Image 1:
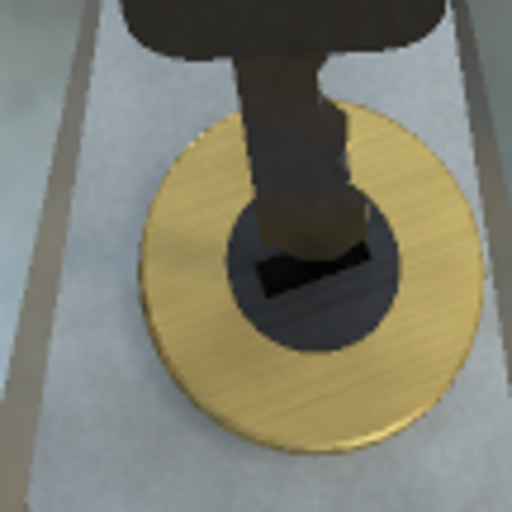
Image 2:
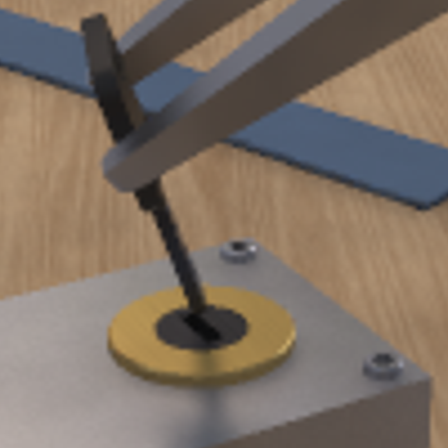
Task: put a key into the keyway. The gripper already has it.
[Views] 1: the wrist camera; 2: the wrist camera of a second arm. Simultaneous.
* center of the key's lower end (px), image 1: [318, 248]
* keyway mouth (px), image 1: [313, 261]
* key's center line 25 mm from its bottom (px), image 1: [292, 51]
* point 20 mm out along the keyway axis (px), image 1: [337, 179]
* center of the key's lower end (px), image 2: [201, 307]
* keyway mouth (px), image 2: [201, 327]
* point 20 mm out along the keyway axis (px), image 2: [198, 212]
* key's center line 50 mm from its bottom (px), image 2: [96, 45]
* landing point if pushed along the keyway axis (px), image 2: [201, 327]
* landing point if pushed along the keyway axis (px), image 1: [314, 261]

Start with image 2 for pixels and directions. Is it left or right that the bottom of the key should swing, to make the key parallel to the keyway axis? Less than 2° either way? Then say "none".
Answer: left

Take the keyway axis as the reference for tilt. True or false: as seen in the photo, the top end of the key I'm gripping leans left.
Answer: True

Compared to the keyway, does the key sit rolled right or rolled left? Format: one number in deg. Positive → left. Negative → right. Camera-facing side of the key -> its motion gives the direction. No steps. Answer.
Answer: +21

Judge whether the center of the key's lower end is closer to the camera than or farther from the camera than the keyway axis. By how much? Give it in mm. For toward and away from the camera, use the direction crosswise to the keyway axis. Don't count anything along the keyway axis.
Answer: 0 mm

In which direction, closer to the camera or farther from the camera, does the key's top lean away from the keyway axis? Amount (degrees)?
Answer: closer, 12°

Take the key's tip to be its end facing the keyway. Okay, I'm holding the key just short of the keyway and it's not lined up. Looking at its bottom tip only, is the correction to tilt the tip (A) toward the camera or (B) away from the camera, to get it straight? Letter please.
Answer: A
